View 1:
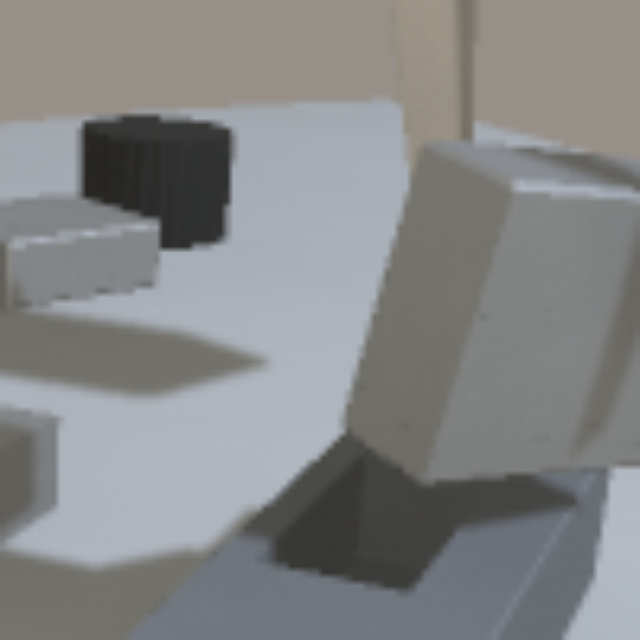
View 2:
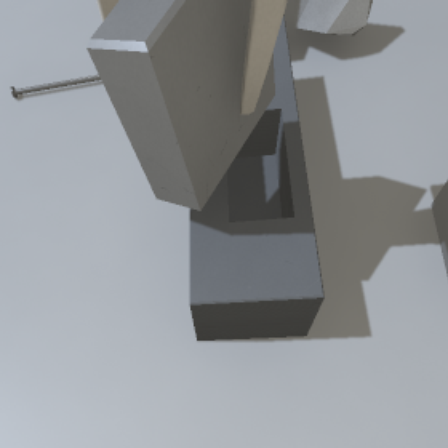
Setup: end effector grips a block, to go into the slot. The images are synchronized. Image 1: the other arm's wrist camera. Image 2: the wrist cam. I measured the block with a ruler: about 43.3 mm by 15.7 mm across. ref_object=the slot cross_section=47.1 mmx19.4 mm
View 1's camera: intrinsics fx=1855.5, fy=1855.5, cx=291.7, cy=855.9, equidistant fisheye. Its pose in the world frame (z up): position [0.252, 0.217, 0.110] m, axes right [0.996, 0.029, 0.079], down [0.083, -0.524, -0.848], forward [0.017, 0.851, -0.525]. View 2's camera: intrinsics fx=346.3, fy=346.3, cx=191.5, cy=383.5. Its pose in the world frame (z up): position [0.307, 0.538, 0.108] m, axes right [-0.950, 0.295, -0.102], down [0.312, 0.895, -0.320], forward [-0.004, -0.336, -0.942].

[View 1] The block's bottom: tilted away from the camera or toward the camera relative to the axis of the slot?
Away
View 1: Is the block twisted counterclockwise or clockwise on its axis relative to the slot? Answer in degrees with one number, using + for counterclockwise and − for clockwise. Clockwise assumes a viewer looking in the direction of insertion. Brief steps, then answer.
Across its bottom, its midline runs from [465, 427] to [537, 474]
Matched to the slot, that would run from [451, 431] to [550, 469]
So it's rolled about 32° clockwise
So: -32
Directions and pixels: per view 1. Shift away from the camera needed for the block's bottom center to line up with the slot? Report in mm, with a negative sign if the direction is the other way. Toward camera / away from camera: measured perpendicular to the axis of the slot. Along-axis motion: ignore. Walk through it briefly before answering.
View 1: bottom at [500, 450], slot at [386, 514]
View 2: bottom at [216, 149], slot at [256, 162]
Let g be the gap along the axis, d the offset away from view 1's camera, and s the offset to the right in view 1
s ≈ 13.7 mm
In view 1 it looks 9.9 mm out along the axis: 0.93 g + 0.36 d - 0.01 s = 9.9
In view 2 it looks 3.1 mm out along the axis: 0.78 g - 0.59 d - 0.21 s = 3.1
Solving: g = 9.7 mm, d = 2.7 mm
So: -2.7
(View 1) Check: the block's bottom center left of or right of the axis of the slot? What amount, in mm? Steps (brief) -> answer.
Bottom at [500, 450], slot at [386, 514]
Gap along the axis ≈ 9.7 mm
Pushed straight in, it lands at [491, 519]
Its miss has a component of 105.3 px right
Scale that way ≈ 7.68 px/mm
Offset = 105.3 / 7.68 = 13.7 mm
So: Right, 13.7 mm
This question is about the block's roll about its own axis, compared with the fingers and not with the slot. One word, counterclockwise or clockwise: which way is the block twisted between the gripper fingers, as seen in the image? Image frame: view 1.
clockwise
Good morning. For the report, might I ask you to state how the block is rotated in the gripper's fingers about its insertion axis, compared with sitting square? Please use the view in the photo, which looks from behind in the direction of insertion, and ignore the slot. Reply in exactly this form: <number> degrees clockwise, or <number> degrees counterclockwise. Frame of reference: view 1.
32 degrees clockwise
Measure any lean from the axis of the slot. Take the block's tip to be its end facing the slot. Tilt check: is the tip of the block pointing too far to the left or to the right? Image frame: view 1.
left
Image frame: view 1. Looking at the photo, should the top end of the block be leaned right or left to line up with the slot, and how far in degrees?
Left, 10°
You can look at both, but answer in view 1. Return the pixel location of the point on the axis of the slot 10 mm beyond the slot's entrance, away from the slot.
[394, 441]
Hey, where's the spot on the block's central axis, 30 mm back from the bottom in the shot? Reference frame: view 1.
[570, 236]
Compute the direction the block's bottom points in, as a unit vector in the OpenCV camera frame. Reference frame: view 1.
[-0.24, 0.79, 0.56]
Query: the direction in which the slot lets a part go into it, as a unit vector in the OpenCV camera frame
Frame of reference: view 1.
[-0.08, 0.85, 0.52]
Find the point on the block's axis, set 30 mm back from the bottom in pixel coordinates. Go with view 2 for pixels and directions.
[187, 21]
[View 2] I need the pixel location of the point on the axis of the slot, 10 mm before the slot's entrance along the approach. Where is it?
[259, 130]
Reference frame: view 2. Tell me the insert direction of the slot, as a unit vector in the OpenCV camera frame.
[0.10, 0.32, 0.94]
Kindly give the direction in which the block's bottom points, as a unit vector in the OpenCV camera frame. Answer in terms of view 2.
[0.27, 0.31, 0.91]
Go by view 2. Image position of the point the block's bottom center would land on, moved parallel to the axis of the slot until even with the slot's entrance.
[217, 178]
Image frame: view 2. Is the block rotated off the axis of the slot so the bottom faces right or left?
Right
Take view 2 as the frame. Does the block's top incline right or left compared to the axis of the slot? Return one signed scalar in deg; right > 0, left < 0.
-10
